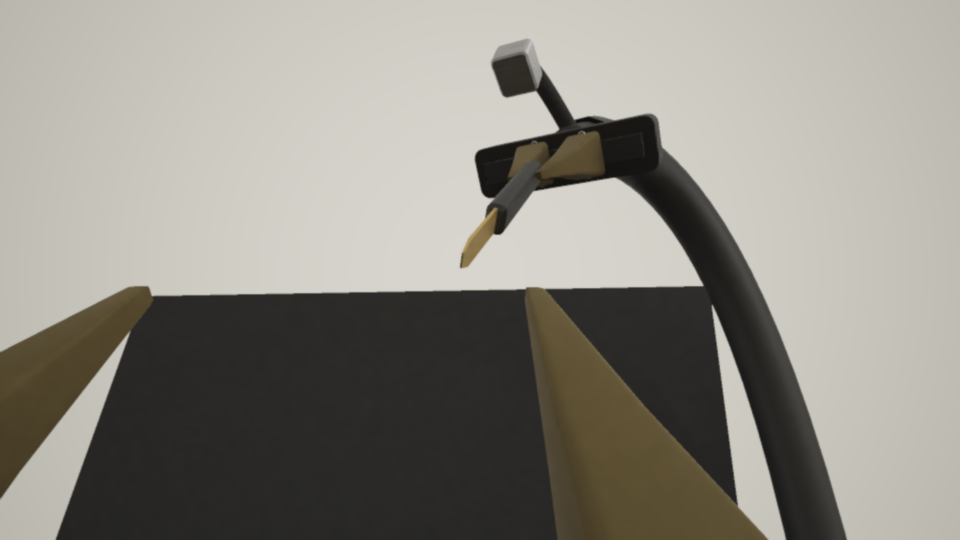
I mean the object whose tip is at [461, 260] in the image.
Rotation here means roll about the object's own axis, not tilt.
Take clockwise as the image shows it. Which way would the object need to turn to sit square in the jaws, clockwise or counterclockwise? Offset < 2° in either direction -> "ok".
counterclockwise
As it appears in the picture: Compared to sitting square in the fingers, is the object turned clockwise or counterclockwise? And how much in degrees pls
24° clockwise
